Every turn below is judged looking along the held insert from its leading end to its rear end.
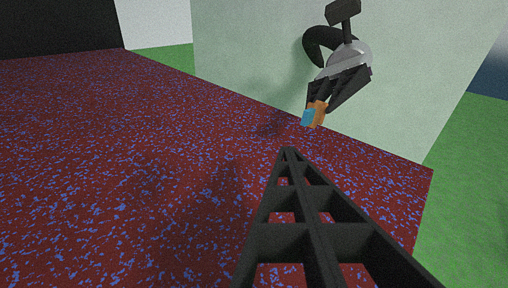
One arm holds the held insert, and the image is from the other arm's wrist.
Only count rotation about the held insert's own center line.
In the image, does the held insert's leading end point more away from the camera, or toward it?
toward

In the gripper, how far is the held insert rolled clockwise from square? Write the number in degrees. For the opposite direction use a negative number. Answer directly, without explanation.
+32

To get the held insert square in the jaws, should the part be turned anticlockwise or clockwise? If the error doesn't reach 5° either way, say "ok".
anticlockwise
